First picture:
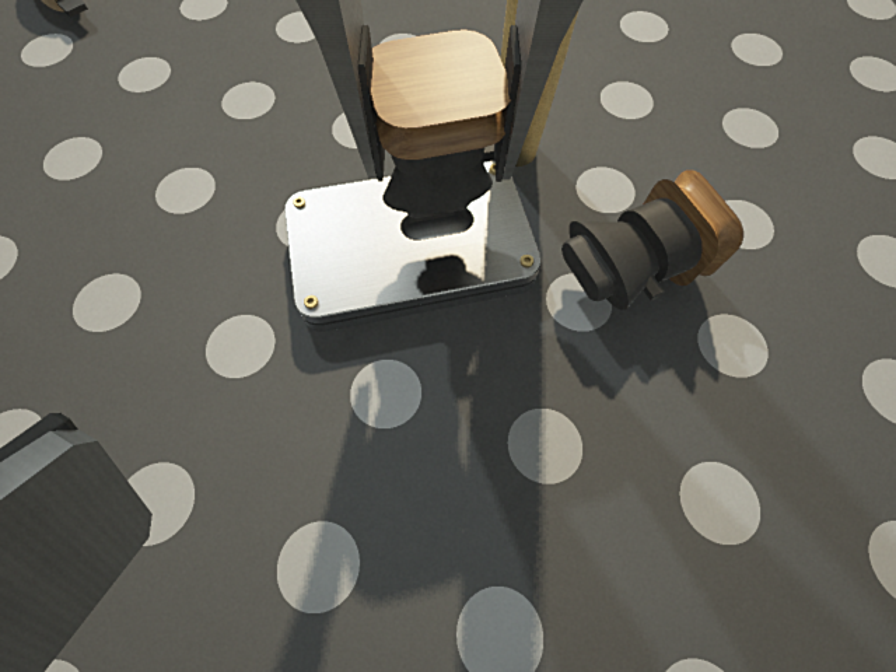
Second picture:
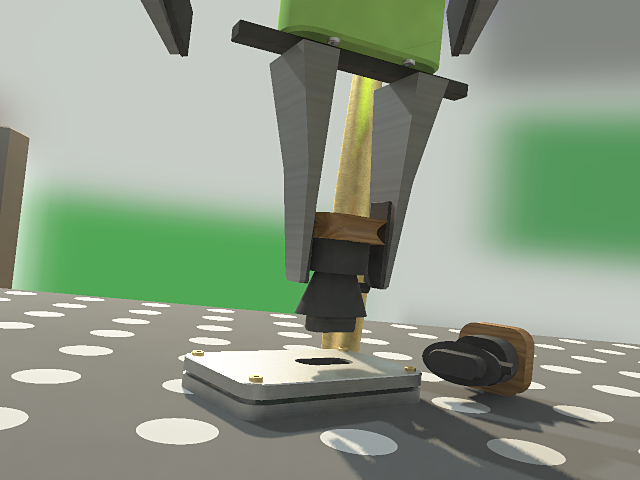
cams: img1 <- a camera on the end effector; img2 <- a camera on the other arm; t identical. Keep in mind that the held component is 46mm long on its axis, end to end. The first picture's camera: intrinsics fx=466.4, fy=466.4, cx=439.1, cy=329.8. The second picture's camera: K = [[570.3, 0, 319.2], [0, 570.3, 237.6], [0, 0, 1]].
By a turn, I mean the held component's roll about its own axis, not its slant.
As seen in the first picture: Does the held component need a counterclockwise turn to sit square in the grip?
no

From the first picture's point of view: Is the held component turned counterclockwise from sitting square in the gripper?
yes
